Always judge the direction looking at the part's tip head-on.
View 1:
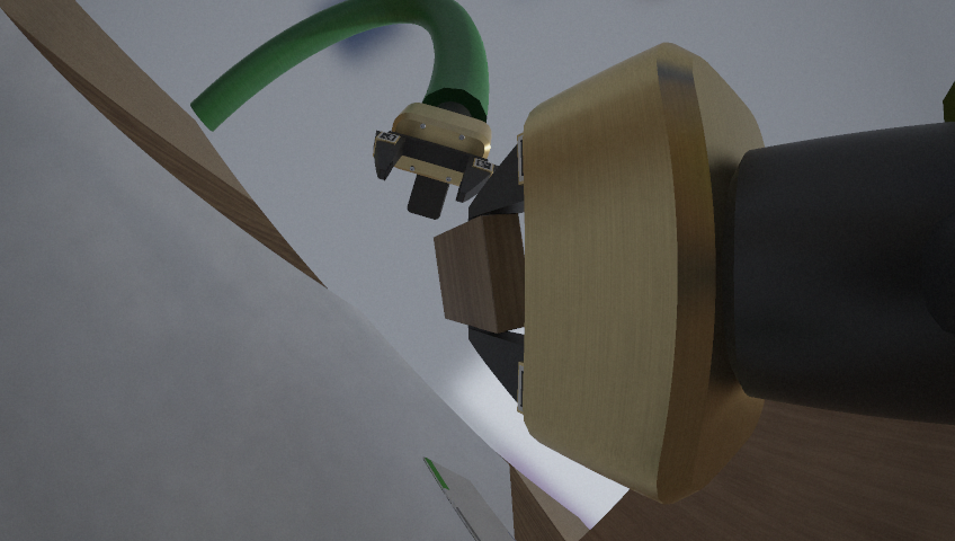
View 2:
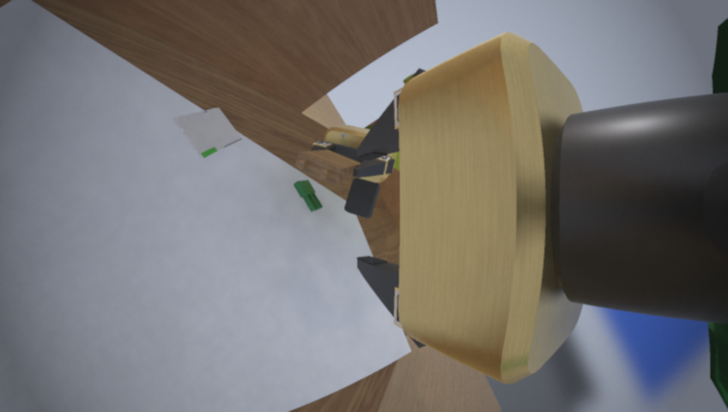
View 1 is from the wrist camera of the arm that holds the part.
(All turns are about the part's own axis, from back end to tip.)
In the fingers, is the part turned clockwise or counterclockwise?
Clockwise

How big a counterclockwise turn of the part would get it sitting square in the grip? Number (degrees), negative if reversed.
8
